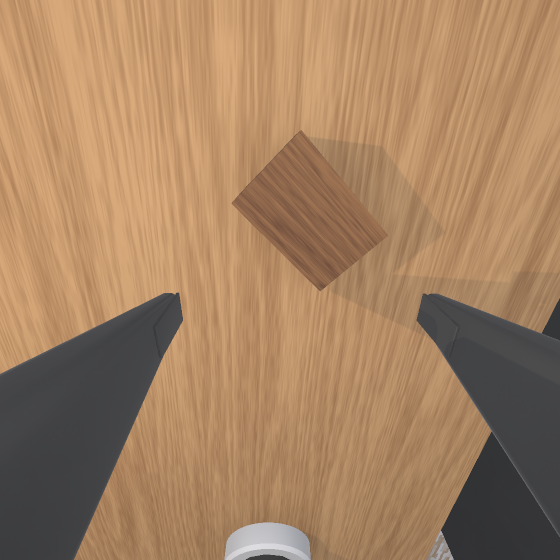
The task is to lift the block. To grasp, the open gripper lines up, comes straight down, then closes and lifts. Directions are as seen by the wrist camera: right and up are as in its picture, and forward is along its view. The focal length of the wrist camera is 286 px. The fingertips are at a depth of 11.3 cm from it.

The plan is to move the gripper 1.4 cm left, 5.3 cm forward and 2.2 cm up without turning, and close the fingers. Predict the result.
It slips out as the fingers close.

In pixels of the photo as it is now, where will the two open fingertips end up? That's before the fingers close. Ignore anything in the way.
(189, 259) and (351, 260)

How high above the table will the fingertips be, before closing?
0.9 cm

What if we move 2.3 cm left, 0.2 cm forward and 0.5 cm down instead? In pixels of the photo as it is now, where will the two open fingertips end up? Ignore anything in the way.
(126, 319) and (361, 319)

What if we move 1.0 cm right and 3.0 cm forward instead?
(223, 301) and (410, 302)
